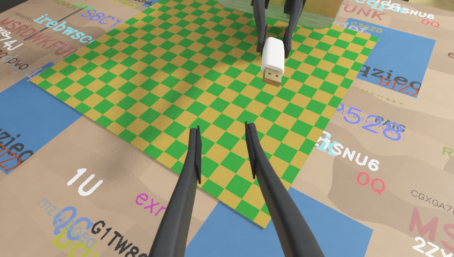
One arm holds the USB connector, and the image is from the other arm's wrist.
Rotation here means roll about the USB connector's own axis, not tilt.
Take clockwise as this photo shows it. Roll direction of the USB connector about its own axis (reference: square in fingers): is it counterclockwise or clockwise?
Clockwise

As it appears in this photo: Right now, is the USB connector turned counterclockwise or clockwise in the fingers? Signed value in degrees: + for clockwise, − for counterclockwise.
6.5
